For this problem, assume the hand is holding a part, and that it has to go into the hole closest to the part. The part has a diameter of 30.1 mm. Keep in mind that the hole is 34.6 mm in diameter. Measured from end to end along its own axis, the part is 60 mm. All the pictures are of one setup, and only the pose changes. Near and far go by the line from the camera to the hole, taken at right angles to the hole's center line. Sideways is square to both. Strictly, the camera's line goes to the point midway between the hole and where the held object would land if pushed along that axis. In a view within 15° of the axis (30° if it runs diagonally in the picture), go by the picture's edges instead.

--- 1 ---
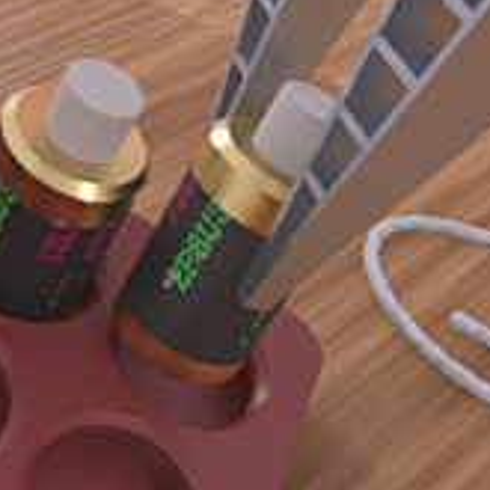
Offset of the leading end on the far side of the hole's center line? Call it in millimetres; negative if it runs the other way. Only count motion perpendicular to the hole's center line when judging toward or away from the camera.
-4.3
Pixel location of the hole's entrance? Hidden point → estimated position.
(191, 353)
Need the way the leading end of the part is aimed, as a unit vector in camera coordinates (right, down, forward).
[-0.48, 0.72, 0.49]

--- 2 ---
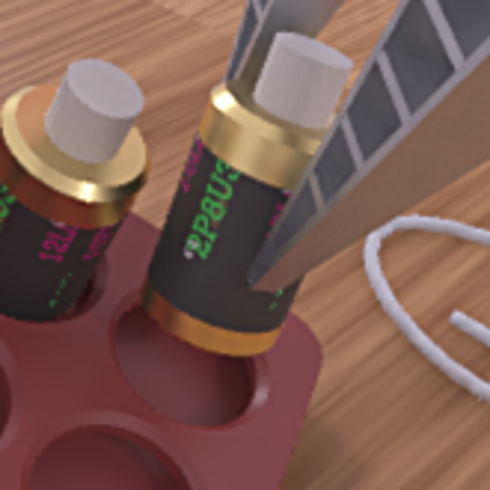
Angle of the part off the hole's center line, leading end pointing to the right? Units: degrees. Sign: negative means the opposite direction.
13
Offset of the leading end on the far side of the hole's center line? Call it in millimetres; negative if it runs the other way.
-1.8
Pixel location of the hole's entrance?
(191, 353)
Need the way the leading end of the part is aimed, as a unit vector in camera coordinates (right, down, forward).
[-0.35, 0.81, 0.47]

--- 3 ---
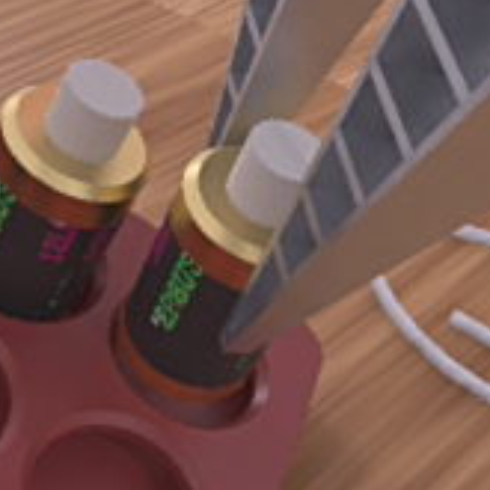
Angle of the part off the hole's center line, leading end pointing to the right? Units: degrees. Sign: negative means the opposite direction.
5
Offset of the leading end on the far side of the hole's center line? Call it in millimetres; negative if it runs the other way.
-1.9
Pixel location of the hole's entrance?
(191, 353)
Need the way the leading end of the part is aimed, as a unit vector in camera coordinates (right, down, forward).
[-0.36, 0.59, 0.73]
